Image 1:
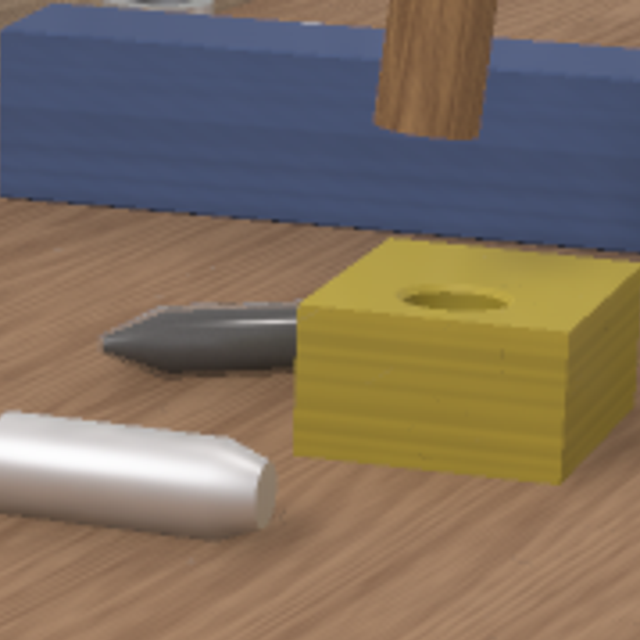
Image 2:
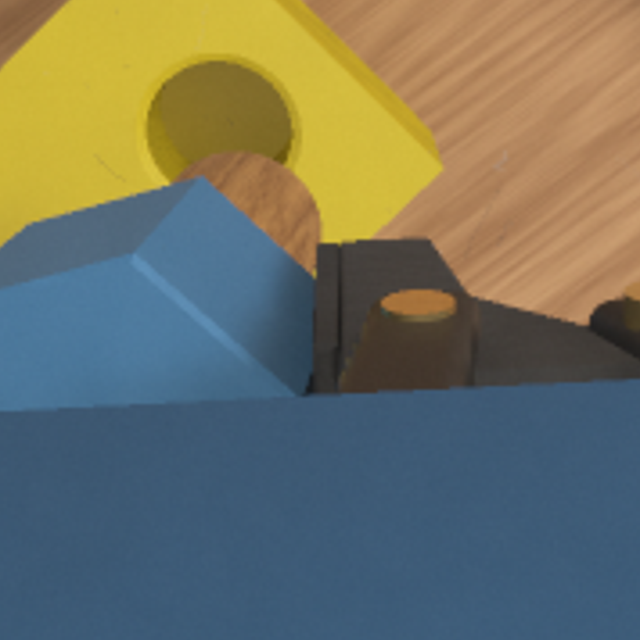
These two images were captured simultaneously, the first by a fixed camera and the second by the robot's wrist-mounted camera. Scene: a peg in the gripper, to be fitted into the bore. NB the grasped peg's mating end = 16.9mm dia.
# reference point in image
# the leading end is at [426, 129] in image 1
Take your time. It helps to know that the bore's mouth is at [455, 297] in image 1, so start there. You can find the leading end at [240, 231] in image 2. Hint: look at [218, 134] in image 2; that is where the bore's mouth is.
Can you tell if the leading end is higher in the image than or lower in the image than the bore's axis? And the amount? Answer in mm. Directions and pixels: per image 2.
5 mm lower
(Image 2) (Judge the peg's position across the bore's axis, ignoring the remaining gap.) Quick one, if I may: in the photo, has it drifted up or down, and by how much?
Down, 5 mm
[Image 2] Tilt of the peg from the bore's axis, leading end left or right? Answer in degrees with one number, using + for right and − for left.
6
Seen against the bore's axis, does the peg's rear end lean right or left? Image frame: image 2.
Left
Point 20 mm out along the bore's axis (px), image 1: [461, 171]
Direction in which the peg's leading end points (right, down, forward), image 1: [-0.13, 0.93, 0.35]
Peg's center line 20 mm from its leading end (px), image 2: [204, 286]
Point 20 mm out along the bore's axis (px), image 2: [204, 170]
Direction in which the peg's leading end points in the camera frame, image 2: [-0.01, -0.27, 0.96]
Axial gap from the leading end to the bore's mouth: 26 mm
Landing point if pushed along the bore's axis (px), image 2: [253, 176]
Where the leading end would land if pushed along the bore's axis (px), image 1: [418, 292]
